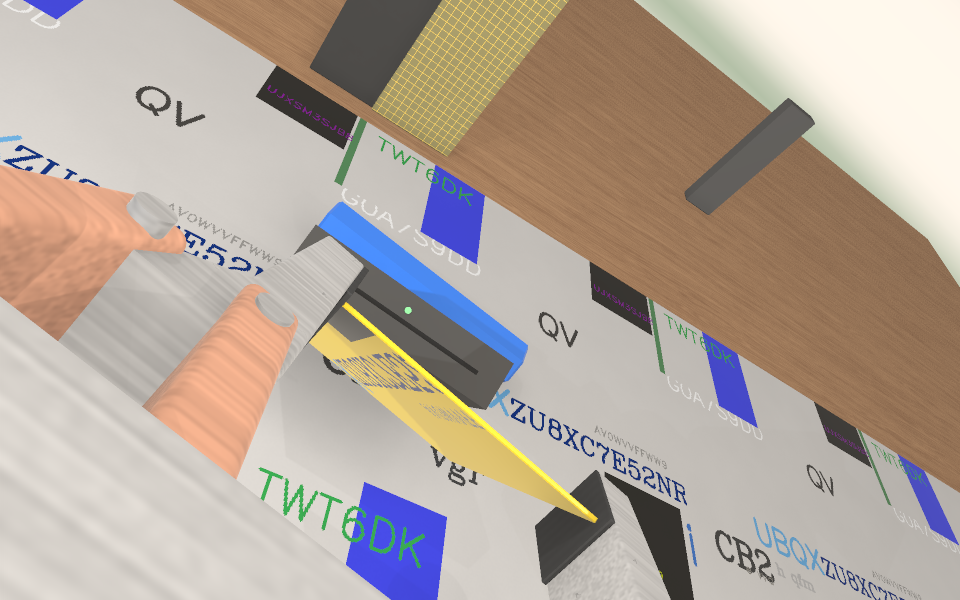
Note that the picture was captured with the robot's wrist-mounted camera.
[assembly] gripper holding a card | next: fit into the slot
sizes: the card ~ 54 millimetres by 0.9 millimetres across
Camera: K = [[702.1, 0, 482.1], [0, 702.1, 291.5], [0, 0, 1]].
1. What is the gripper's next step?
Twist the card 6° counterclockwise, as seen from its back end. Shift the card 7.1 mm right and 21.4 mm up in the image. Then push it straight in.
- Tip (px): (377, 397)
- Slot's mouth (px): (401, 320)
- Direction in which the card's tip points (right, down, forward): [-0.32, 0.11, 0.94]
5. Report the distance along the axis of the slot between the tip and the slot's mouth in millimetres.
Hard to tell when looking along the axis: probably 0 to 9 mm. A side view would settle it.
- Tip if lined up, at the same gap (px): (404, 319)
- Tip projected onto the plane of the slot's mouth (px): (374, 397)
